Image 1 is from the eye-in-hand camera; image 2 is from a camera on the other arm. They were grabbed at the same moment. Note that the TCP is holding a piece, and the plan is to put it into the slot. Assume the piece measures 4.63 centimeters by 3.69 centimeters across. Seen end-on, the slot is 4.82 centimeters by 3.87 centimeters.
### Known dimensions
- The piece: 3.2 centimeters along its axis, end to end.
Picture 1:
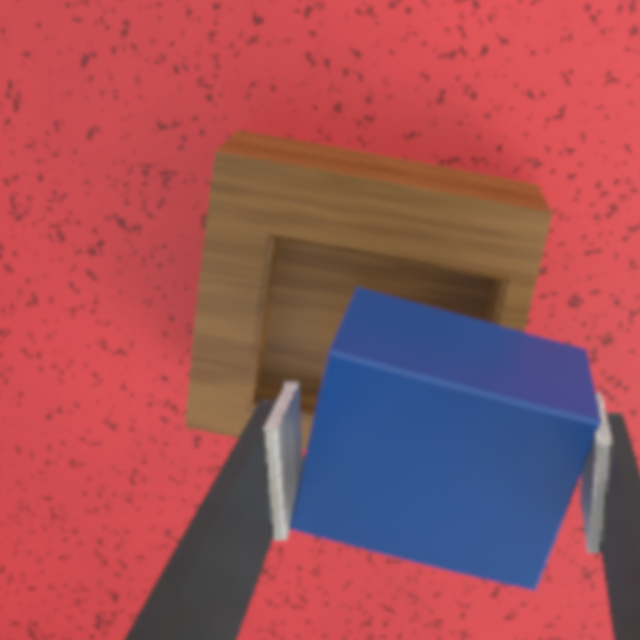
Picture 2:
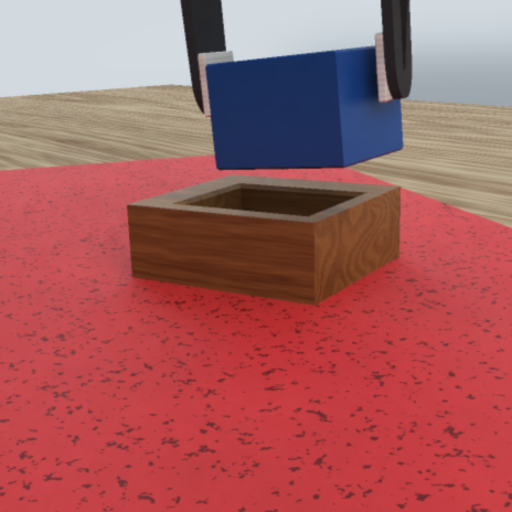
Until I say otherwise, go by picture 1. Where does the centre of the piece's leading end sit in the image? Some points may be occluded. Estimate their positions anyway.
(447, 399)

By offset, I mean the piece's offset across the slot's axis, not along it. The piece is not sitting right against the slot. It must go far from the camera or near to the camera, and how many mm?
Near to the camera, by 5.2 mm.

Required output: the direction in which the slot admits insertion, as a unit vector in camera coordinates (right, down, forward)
[-0.05, -0.30, 0.95]

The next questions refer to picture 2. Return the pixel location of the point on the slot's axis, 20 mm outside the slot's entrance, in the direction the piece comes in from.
(269, 137)

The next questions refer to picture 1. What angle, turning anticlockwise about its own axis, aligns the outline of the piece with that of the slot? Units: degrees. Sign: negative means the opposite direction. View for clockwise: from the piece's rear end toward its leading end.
+4

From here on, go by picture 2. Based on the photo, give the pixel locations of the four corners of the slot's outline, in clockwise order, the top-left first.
(177, 203), (240, 183), (361, 193), (306, 215)

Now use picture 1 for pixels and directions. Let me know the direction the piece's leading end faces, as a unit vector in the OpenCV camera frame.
[0.03, -0.30, 0.95]

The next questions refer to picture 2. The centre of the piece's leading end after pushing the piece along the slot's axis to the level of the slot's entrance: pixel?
(310, 203)

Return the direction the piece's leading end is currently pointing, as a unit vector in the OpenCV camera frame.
[0.11, 0.96, 0.26]

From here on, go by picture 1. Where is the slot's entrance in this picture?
(372, 346)

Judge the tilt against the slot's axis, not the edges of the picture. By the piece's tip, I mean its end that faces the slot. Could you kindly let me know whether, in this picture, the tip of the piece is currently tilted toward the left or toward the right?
The tip is tilted toward the right.

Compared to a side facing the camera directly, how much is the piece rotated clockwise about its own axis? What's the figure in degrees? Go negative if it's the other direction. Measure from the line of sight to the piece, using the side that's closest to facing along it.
+9

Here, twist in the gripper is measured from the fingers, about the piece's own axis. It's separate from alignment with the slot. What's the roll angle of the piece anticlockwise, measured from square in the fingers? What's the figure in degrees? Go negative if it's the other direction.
-14

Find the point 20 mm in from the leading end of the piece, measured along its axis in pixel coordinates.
(442, 446)

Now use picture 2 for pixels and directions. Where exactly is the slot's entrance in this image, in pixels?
(270, 198)

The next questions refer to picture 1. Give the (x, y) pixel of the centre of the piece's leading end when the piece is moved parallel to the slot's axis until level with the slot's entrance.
(446, 370)

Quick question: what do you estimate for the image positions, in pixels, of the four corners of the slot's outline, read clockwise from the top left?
(273, 240), (502, 281), (465, 443), (251, 407)

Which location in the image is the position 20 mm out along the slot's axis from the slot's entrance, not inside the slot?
(367, 387)

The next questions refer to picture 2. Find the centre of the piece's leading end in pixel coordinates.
(310, 160)

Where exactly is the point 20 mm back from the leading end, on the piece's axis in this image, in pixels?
(304, 95)
